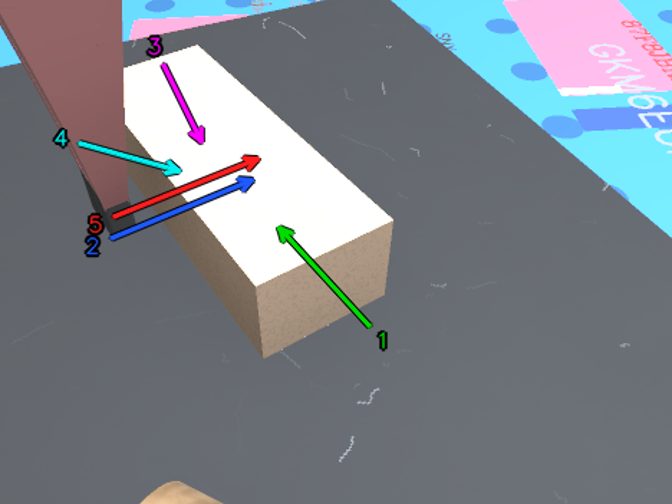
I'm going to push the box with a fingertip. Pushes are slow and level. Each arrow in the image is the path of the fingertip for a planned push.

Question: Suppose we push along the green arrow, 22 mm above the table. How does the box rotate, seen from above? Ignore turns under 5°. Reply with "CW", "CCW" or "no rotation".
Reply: no rotation
